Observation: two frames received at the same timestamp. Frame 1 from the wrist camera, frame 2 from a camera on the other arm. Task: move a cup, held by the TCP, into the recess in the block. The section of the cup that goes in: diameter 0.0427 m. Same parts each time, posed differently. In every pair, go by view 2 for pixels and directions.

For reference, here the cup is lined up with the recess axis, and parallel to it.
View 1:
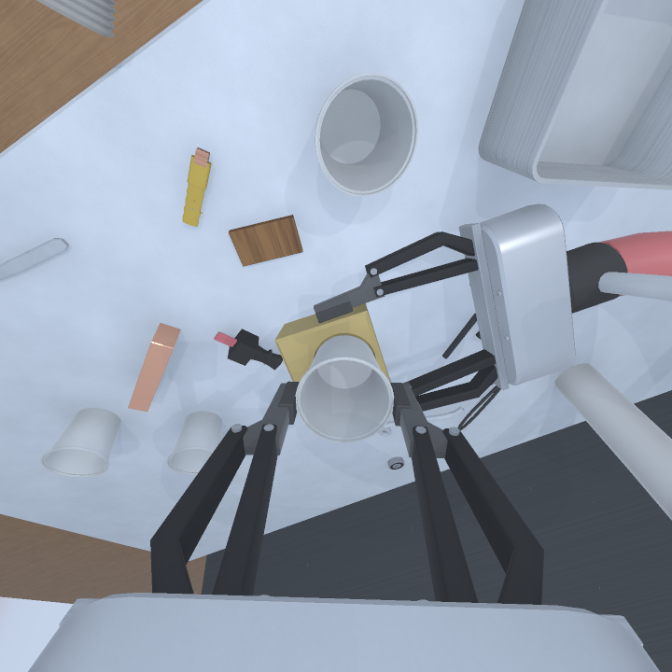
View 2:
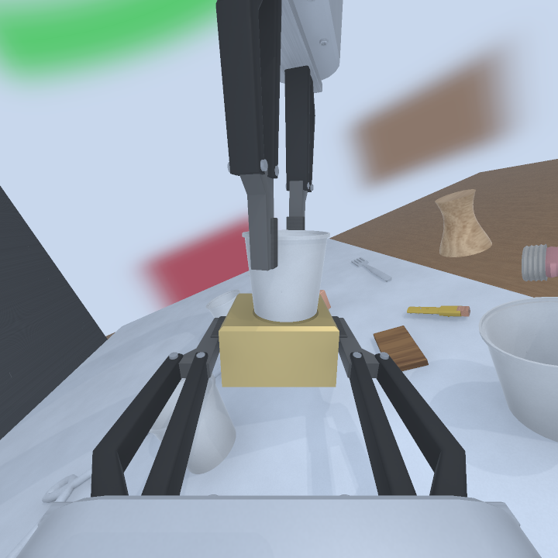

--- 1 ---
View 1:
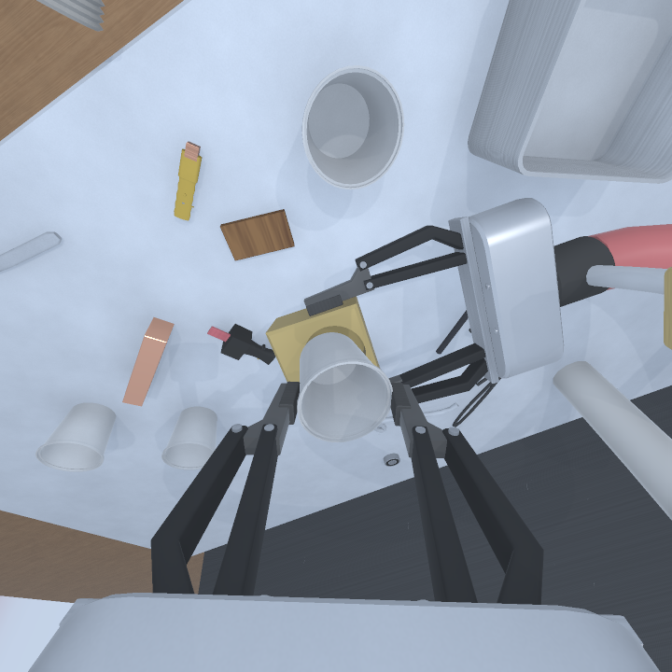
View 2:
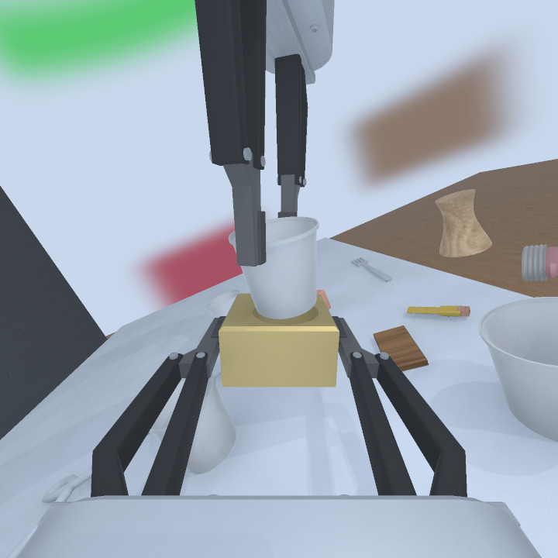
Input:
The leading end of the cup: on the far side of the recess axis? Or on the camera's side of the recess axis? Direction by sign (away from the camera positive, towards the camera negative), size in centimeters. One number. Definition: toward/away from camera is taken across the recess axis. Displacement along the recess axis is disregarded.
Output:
0.38
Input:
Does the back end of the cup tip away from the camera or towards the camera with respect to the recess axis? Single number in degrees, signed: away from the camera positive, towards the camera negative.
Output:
-11
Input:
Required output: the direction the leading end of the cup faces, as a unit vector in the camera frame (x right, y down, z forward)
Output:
[0.16, 0.89, 0.43]
